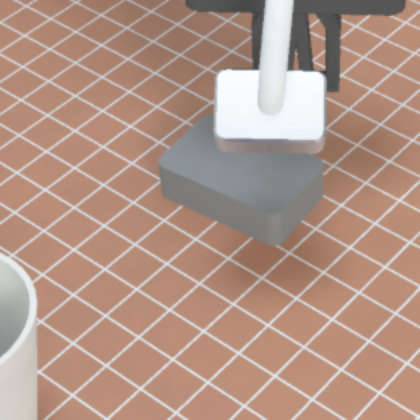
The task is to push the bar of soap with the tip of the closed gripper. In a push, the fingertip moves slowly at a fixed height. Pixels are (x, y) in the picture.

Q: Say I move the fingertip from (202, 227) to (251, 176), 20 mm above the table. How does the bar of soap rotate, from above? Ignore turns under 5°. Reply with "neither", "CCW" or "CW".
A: CCW
